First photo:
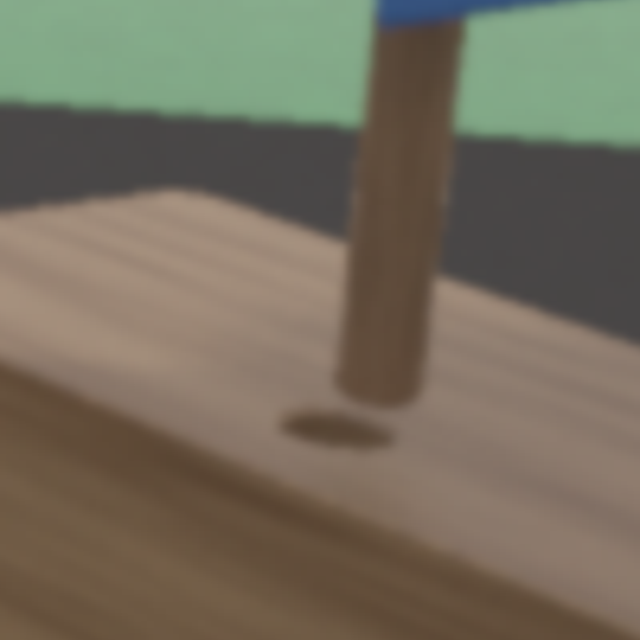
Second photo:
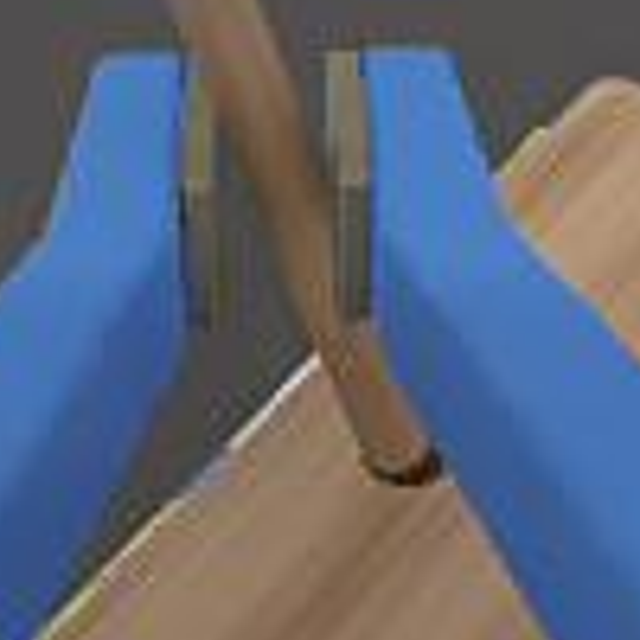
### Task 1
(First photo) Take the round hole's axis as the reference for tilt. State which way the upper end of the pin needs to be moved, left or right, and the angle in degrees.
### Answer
Right, 2 degrees

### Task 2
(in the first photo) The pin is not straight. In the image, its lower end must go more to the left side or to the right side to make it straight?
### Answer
left

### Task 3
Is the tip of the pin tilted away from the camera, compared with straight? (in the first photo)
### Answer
Yes

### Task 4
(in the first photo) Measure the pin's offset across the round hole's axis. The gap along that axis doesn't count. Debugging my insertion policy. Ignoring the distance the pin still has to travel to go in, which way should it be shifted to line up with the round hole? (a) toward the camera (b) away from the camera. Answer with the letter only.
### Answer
b

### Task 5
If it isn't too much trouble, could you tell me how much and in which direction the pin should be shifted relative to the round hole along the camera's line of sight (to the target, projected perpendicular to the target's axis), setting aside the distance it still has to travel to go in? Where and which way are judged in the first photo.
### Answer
1.0 mm away from the camera

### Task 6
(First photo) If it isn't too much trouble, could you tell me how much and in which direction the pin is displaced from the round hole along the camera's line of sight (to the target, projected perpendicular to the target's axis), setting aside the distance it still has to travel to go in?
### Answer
1.0 mm toward the camera

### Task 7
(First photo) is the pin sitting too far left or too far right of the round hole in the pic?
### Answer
too far right

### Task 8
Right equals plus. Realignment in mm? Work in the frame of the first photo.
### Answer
-2.4 mm

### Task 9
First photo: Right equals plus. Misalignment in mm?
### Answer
2.4 mm
